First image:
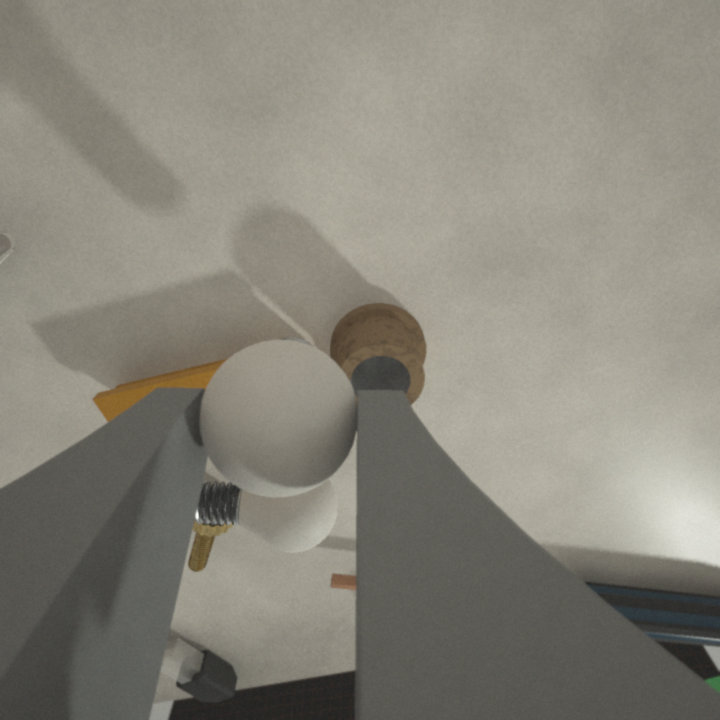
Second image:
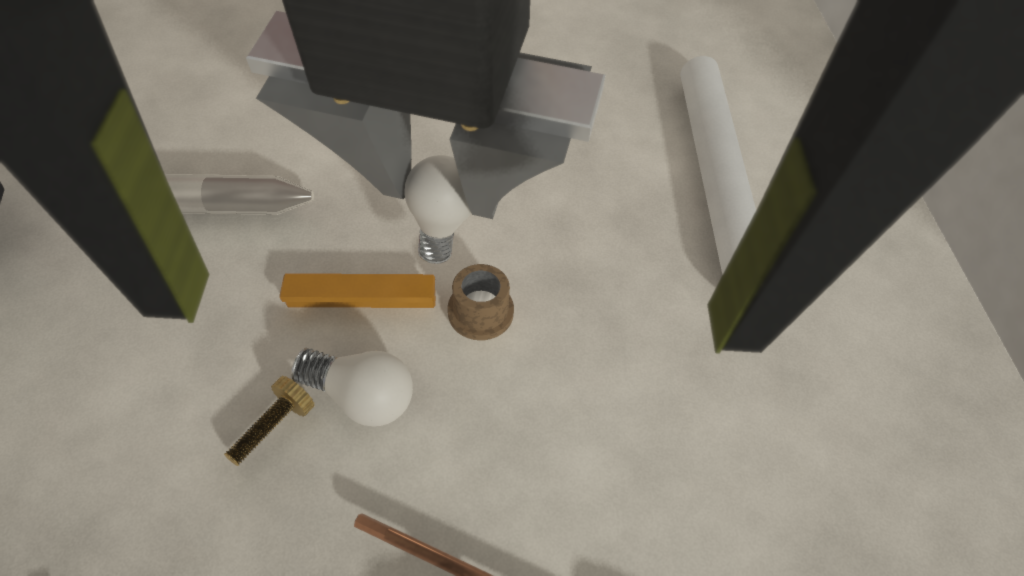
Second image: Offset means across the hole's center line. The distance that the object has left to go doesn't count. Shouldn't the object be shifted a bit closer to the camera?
Yes
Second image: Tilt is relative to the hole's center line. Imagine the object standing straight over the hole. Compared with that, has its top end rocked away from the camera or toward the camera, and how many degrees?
Away from the camera, 11 degrees.
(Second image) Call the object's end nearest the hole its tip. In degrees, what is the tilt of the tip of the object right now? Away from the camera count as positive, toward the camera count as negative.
-11°
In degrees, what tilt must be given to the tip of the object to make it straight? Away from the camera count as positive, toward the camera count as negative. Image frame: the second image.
+11°
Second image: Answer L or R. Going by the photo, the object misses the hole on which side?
L
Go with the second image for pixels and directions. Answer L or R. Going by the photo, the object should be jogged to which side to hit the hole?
R
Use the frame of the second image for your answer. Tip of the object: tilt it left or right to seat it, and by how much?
Right by 8°
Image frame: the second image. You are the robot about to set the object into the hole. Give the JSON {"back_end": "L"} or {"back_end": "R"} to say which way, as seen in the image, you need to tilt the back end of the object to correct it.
{"back_end": "L"}
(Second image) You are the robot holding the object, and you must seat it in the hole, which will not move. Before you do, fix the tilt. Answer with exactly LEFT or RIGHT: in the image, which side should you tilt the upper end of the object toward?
LEFT
